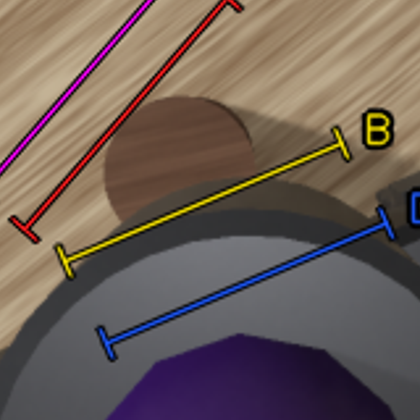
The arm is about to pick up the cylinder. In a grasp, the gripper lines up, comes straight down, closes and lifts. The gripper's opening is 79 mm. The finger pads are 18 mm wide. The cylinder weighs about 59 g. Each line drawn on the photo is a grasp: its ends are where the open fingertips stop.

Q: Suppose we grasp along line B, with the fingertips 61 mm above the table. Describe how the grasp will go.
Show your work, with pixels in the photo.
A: Open fingertips: (64, 261) and (341, 143)
Way in: clear.
The fingers overlap it by 36 mm from their tips.
Width at the pads: 35 mm
Once gripped, the pads press on it about 10° from head-on.
Weight: about 59 g
Center of mass: (188, 162), 11 mm horizontally from the middle of where it's gripped
The pads can hold that.
Answer: It's held firmly, and lifts cleanly.
